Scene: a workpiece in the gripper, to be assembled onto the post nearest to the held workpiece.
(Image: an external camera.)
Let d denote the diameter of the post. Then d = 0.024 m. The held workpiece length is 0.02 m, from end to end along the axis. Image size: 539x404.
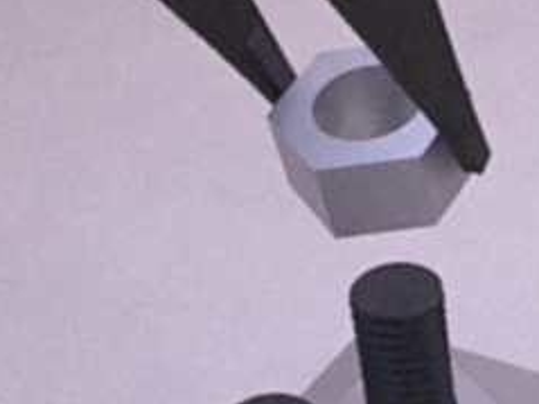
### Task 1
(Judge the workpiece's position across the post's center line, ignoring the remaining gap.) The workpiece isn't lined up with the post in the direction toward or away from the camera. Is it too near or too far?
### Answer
Too near

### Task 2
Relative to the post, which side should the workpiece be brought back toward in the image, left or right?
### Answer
Left

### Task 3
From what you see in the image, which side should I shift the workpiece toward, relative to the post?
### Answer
The left

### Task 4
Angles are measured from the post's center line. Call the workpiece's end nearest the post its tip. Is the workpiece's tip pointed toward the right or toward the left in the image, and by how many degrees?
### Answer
Toward the right, 5.6°

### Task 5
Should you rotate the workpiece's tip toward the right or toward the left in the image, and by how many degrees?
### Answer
Toward the left, 5.6°

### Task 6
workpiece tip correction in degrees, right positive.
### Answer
-5.6

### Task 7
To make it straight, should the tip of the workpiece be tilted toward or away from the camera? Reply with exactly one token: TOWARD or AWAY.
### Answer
TOWARD
